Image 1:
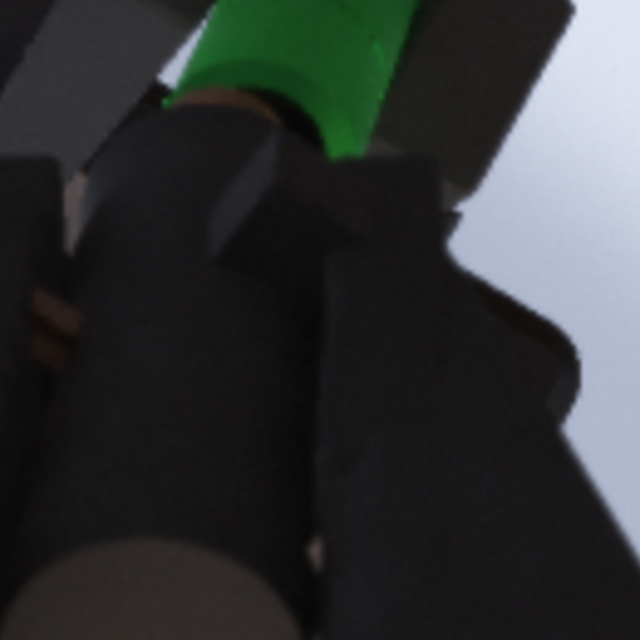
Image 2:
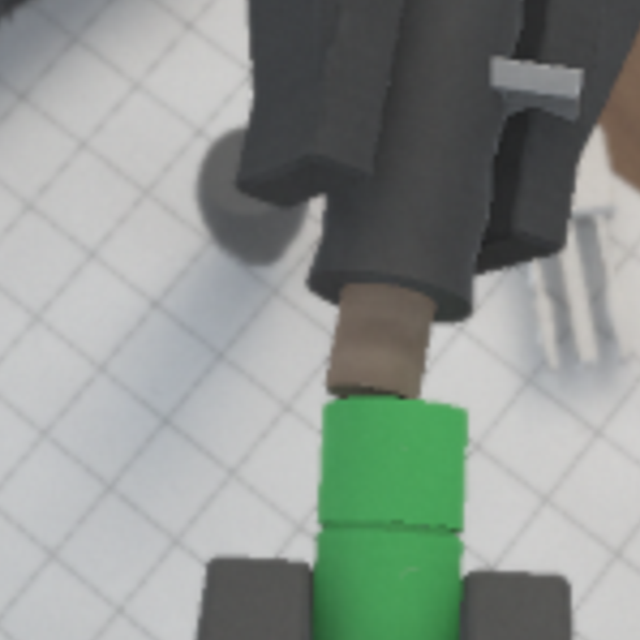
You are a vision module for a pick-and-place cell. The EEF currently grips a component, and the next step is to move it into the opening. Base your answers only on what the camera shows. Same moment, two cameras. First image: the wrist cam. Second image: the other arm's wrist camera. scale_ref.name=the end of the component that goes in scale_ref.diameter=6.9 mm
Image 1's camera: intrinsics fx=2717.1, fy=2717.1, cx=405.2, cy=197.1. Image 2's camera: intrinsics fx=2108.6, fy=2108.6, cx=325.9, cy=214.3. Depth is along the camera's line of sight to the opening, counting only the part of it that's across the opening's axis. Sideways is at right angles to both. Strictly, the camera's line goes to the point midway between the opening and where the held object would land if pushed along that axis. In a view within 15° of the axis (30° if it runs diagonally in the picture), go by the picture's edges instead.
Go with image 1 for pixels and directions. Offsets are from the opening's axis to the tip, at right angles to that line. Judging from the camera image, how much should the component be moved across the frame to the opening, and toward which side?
1.9 mm toward the right

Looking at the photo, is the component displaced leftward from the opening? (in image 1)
Yes

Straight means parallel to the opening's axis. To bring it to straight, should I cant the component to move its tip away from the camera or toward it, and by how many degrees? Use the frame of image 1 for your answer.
Tip toward the camera, 4°

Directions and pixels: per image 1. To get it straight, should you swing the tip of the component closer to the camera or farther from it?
closer

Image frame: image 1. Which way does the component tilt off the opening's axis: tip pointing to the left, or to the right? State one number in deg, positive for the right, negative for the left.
-8
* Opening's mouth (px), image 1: (256, 150)
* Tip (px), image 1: (218, 144)
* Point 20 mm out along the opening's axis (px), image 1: (166, 359)
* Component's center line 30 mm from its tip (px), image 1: (174, 483)
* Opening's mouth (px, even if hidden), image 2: (395, 408)
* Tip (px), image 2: (371, 397)
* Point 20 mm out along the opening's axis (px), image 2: (408, 139)
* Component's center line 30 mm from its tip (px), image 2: (440, 17)
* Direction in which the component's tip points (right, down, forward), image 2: [-0.18, 0.94, -0.30]
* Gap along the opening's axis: 0.06 cm
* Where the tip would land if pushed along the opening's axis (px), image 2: (370, 406)
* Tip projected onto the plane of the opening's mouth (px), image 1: (221, 138)
